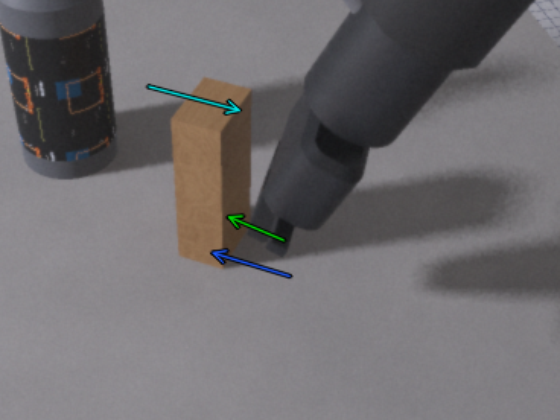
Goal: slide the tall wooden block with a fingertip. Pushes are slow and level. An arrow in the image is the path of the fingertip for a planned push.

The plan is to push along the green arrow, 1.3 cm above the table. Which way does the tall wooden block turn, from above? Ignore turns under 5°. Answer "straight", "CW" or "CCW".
CCW
